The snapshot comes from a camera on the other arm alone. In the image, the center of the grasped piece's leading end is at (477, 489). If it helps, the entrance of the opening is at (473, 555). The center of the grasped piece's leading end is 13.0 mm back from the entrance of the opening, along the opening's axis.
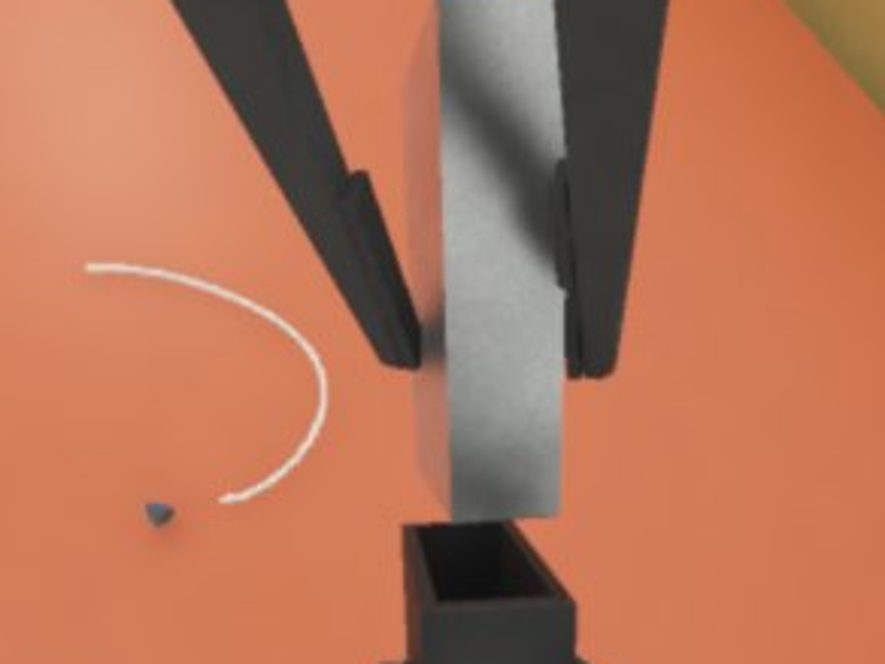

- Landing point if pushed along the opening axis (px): (478, 560)
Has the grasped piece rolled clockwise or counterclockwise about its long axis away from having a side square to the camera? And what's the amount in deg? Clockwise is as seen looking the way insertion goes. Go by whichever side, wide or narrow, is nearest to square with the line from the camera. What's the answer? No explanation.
Counterclockwise, 11.1 degrees
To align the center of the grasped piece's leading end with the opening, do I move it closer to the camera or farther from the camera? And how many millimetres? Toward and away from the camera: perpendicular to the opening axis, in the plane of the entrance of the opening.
Farther, 2.7 mm
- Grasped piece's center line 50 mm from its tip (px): (472, 175)
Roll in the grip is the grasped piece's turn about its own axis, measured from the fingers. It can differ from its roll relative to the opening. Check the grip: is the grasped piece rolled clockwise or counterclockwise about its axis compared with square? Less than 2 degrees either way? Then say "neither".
Counterclockwise
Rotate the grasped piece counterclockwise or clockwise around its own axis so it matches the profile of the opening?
Clockwise
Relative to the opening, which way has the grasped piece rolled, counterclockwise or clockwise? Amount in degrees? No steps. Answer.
Counterclockwise, 2.5 degrees
